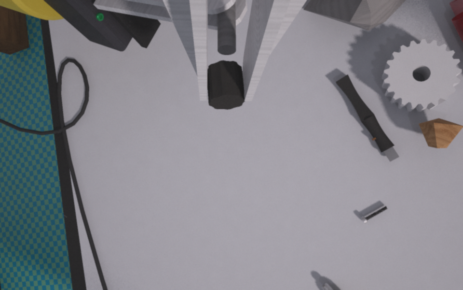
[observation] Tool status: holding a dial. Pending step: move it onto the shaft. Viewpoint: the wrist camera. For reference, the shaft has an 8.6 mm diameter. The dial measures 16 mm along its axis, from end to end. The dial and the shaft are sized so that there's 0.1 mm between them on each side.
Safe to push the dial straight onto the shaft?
Not yet. Swing the dial's back end 4° to the left, pivoting on its leading end. Move the dial 1.3 mm to the right and 1.2 mm toward the viewer. Then push it straight on.
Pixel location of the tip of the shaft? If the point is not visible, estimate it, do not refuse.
(226, 50)
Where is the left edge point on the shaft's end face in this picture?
(217, 50)
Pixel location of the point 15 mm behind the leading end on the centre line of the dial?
(226, 99)
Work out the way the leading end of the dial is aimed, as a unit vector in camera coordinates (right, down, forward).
[-0.08, -0.95, 0.29]
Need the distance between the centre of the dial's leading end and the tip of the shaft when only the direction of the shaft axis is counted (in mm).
8.9 mm
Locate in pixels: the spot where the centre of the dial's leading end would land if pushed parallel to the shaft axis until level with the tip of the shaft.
(223, 51)
